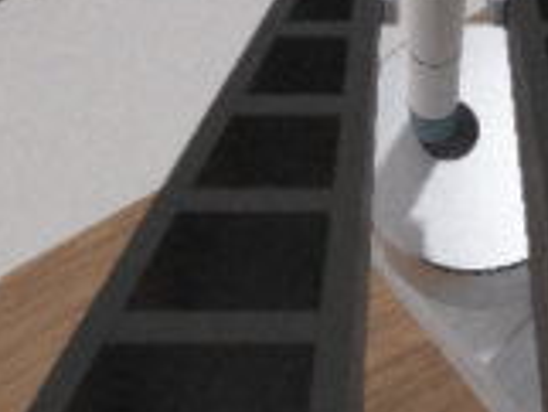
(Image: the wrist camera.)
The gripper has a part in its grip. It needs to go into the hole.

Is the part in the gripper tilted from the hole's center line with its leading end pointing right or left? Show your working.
Leading end at x=432, y=120
50 mm back along its center line: x=435, y=7
If it were straight, that would be at x=415, y=14
The difference has a component of 21.1 px right
At about 6.47 px/mm, that's 21.1 / 6.47 = 3.3 mm
Its tail end leans asin(3.3 / 50) = 4° that way, so its leading end points left
Answer: Left

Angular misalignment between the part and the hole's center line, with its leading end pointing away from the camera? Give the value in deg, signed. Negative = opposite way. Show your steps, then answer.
Leading end at x=432, y=120
50 mm back along its center line: x=435, y=7
If it were straight, that would be at x=415, y=14
The difference has a component of 4.6 px away from the camera
At about 6.09 px/mm, that's 4.6 / 6.09 = 0.8 mm
Its tail end leans asin(0.8 / 50) = 1° that way, so its leading end points toward the camera
Answer: -1

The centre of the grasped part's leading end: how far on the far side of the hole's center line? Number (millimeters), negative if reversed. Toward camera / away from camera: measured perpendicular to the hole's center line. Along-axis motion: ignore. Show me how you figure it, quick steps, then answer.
Leading end at x=432, y=120, hole at x=449, y=129
Gap along the axis ≈ 2.4 mm
Pushed straight in, it lands at x=432, y=124
Its miss has a component of 7.8 px away from the camera
Scale that way ≈ 5.21 px/mm
Offset = 7.8 / 5.21 = 1.5 mm
Answer: 1.5

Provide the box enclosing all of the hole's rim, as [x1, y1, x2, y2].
[417, 98, 480, 161]

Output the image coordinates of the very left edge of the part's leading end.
x=413, y=122

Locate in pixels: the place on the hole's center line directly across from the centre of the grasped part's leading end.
x=448, y=125

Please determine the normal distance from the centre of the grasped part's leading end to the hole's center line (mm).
3.3
